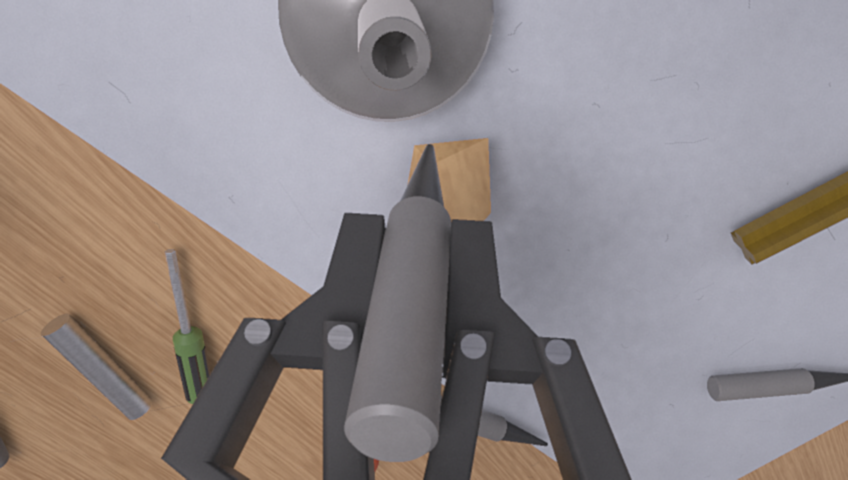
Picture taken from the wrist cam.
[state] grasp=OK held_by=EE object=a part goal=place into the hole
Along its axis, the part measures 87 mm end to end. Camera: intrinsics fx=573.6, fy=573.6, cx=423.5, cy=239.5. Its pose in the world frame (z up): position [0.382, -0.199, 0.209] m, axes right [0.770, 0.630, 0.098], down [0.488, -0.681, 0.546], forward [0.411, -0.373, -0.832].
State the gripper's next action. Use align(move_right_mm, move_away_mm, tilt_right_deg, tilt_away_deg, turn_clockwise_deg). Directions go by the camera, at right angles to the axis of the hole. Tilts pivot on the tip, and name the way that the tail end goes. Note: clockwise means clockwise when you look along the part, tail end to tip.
align(-3.3, -22.3, 11, -3, 0)
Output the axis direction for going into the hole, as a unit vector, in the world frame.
[0.00, 0.00, -1.00]
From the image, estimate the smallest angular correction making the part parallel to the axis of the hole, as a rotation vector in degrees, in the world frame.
[-10, 5, 0]
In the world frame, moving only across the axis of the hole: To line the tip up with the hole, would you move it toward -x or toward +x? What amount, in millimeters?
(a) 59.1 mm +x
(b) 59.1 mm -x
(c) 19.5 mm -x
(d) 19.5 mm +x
c
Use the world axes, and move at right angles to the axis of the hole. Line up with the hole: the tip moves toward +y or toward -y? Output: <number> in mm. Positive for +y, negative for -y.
11.4
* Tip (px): (429, 147)
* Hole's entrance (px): (395, 55)
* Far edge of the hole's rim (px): (400, 77)
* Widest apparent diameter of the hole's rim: 47 px
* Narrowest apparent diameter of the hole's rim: 46 px
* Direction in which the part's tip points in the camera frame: [0.07, -0.61, 0.79]
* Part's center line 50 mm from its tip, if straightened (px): (457, 254)
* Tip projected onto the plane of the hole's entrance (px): (425, 130)
